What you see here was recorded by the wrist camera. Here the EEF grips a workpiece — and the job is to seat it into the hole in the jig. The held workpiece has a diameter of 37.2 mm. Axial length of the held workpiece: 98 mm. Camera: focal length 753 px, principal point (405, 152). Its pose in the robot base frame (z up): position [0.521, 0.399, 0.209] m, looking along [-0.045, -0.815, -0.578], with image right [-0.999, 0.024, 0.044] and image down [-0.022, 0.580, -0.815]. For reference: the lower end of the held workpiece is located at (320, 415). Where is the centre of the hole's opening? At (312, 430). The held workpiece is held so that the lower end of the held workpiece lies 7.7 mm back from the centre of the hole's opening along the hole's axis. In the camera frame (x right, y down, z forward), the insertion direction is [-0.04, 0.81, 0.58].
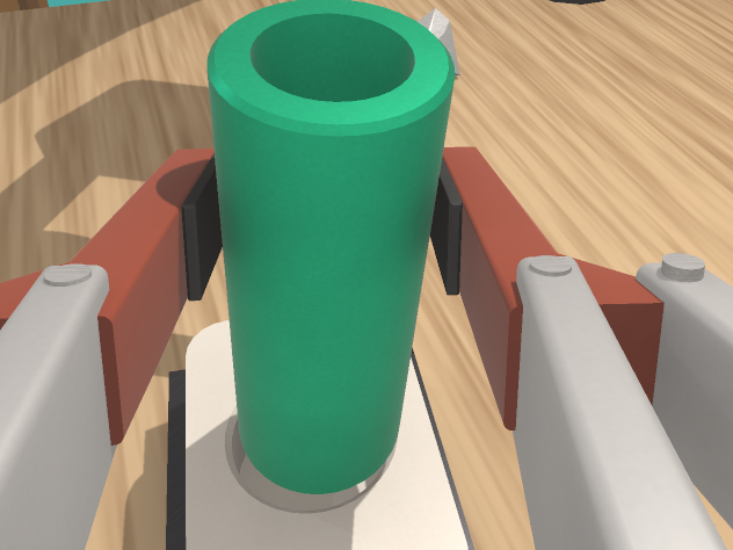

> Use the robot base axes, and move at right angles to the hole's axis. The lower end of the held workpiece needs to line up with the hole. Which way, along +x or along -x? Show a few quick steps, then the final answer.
Move right ≈ -2.0 mm, along [-0.99, -0.11, 0.00]
Move to the far side ≈ 1.6 mm, along [0.11, -0.99, 0.00]
x: -2.0 × -0.99 + 1.6 × 0.11 = 2.2 mm
Answer: +x

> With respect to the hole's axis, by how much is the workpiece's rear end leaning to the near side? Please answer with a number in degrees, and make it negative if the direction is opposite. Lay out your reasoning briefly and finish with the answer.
If it were straight, the workpiece would be seen about 35° from end-on
It's seen about 31° from end-on
Its rear end leans 35 - 31 = 4° to the near side, so its tip points to the far side
Answer: +4

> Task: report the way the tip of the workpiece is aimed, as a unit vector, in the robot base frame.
[0.05, -0.07, -1.00]

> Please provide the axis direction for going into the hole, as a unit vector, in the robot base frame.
[0.00, 0.00, -1.00]

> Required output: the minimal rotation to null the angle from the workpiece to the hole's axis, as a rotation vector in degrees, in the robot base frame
[4, 3, 0]

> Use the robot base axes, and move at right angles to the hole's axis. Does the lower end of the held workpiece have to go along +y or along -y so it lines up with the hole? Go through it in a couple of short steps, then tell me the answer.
Move right ≈ -2.0 mm, along [-0.99, -0.11, 0.00]
Move to the far side ≈ 1.6 mm, along [0.11, -0.99, 0.00]
y: -2.0 × -0.11 + 1.6 × -0.99 = -1.4 mm
Answer: -y

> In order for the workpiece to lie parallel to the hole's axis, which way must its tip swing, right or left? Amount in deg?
Right, 2°

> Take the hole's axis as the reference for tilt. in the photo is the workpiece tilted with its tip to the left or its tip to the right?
left

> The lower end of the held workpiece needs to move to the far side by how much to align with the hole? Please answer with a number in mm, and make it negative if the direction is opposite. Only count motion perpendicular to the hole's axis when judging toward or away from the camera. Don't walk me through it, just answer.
+1.6

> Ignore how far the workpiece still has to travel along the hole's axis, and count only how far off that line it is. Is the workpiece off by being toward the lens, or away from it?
Toward the lens, 1.6 mm.
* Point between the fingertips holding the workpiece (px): (329, 187)
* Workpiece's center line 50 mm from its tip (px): (325, 270)
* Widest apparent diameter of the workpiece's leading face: 161 px
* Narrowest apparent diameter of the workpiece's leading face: 144 px
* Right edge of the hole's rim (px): (391, 423)
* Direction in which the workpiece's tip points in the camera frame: [-0.09, 0.77, 0.63]
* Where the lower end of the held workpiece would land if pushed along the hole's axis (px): (321, 435)
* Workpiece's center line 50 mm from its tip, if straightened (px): (314, 257)
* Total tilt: 5°
